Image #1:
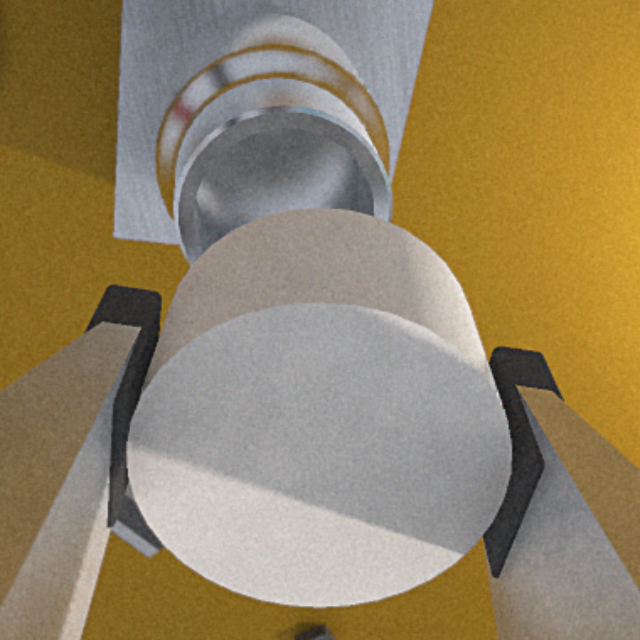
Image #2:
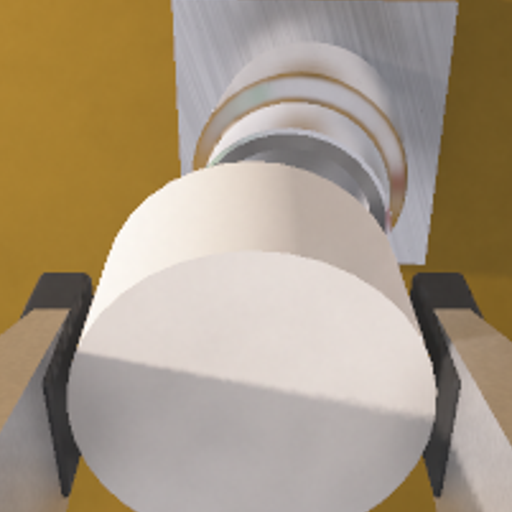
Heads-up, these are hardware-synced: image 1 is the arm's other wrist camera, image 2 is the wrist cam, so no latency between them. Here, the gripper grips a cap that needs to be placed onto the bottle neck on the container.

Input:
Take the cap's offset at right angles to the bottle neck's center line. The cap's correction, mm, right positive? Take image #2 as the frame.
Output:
4 mm
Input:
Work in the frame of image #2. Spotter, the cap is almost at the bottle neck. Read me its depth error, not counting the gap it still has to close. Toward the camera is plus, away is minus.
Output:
+4 mm
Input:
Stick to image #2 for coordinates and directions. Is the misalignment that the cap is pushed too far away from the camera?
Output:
No
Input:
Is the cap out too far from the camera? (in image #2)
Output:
No
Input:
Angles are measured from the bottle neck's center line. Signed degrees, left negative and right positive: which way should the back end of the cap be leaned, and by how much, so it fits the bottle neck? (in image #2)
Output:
-7°
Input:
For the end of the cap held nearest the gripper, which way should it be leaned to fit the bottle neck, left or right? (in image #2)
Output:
left
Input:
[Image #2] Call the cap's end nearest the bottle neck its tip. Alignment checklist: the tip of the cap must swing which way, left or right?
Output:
right
